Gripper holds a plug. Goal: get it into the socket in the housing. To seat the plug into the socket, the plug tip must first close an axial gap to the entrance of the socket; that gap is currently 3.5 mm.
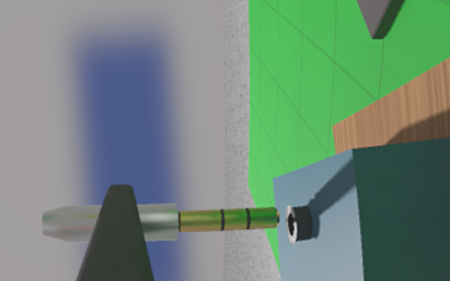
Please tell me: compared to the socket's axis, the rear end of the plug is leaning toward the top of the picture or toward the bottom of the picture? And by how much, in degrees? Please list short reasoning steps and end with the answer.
Tip at (277, 217)
50 mm back along its center line: (107, 223)
If it were straight, that would be at (107, 232)
The difference has a component of 8.9 px toward the top of the picture
At about 3.44 px/mm, that's 8.9 / 3.44 = 2.6 mm
Its rear end leans asin(2.6 / 50) = 3° that way, so its tip points toward the bottom of the picture
So: Up, 3°
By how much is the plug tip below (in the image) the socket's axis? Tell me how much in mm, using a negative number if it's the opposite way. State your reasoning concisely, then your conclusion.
Tip at (277, 217), socket at (291, 224)
Gap along the axis ≈ 3.5 mm
Pushed straight in, it lands at (289, 215)
Its miss has a component of 8.9 px toward the top of the picture
Scale that way ≈ 3.4 px/mm
Offset = 8.9 / 3.4 = 2.6 mm
So: -2.6
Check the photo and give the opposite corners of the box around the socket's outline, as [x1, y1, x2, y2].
[288, 212, 294, 236]
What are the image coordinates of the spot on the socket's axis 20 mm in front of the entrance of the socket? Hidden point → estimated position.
(224, 231)
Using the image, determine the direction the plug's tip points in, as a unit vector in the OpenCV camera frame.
[1.00, -0.02, -0.06]
